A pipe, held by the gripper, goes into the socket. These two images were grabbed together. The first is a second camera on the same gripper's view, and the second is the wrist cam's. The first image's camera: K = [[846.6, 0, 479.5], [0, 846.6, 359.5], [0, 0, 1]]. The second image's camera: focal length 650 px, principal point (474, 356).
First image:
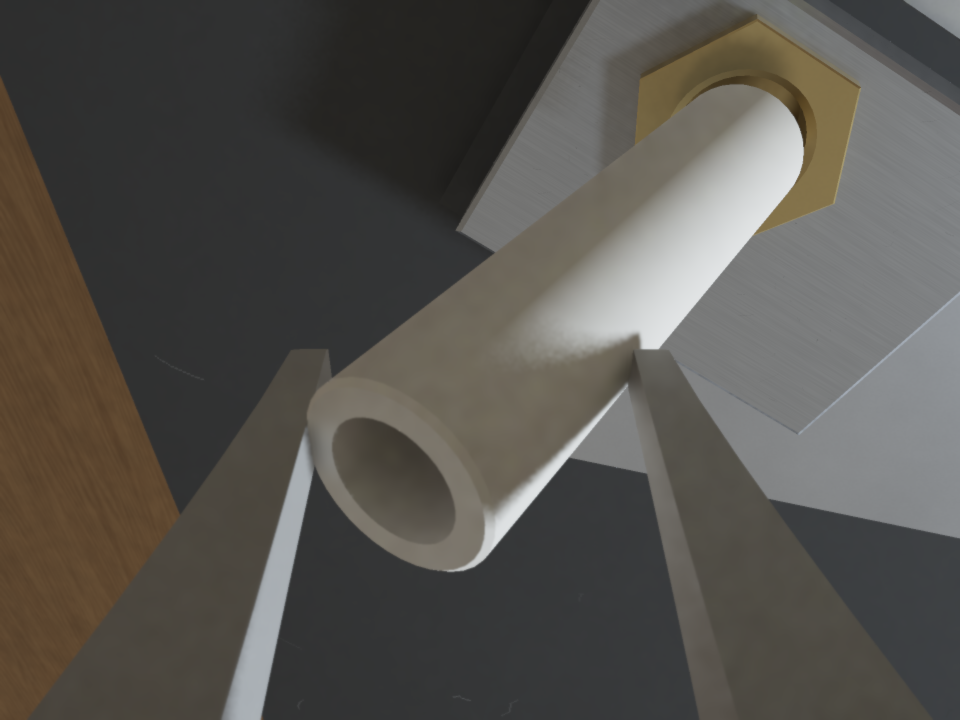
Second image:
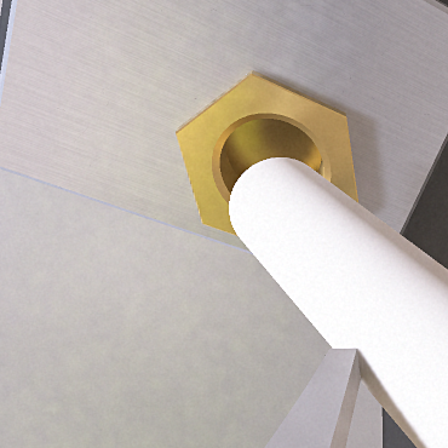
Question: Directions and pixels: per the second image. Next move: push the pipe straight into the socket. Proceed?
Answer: No. Tilt the pipe's rear end 20° left and 5° away from the camera, pivoting on its tip. Move the pipe 2.8 mm left and 4.0 mm toward the camera. Then push it straight in.
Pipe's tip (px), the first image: (735, 151)
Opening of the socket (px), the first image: (738, 143)
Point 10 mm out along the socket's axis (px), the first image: (739, 159)
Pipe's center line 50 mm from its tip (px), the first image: (635, 247)
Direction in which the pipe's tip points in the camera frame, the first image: [0.55, -0.50, 0.67]
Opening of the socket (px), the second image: (272, 171)
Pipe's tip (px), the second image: (280, 207)
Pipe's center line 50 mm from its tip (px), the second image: (356, 278)
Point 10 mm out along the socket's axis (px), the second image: (271, 183)
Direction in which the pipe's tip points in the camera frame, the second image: [-0.55, -0.48, 0.69]
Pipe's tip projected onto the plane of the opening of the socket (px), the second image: (281, 186)
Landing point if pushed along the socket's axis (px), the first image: (734, 123)
